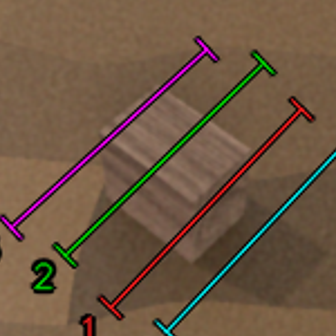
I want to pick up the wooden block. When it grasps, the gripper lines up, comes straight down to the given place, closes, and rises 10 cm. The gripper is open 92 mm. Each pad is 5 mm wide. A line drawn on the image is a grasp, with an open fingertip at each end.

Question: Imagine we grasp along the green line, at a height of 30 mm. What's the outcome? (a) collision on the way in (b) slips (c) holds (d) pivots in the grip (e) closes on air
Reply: c
